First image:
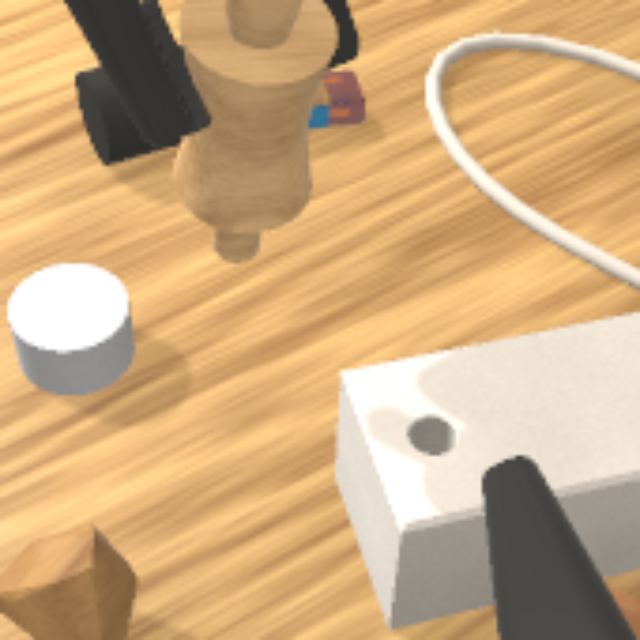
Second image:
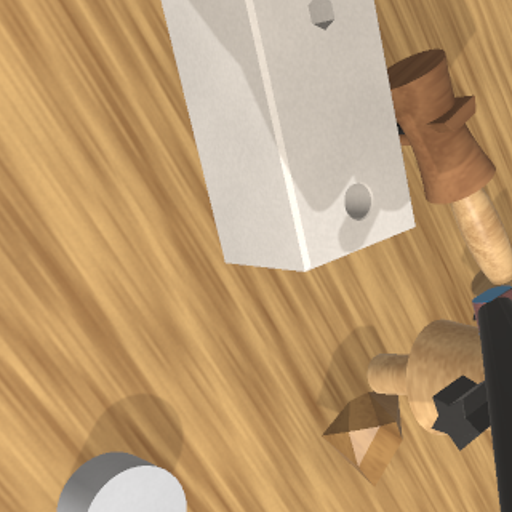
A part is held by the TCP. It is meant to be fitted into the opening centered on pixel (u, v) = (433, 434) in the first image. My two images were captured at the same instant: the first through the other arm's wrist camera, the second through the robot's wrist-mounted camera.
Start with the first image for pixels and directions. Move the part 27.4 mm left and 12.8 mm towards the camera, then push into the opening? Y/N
No. That move goes the wrong way. Swing the part's rear end 6° left and 6° away from the camera, pivoting on its tip. Move the part 27.4 mm right and 12.8 mm towards the camera. Then slide it straight in.
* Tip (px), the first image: [235, 244]
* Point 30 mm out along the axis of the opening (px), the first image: [456, 280]
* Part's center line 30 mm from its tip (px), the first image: [254, 70]
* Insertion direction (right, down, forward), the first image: [-0.04, 0.61, 0.79]
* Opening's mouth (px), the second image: [359, 201]
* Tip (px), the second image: [380, 373]
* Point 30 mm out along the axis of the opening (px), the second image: [484, 203]
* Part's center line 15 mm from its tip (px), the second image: [457, 377]
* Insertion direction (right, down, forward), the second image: [-0.68, -0.07, 0.73]
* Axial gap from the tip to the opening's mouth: 21.4 mm
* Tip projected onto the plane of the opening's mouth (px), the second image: [297, 354]
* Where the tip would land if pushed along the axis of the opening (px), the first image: [239, 353]
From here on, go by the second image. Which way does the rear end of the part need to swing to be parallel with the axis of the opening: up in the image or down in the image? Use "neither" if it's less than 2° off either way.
Down
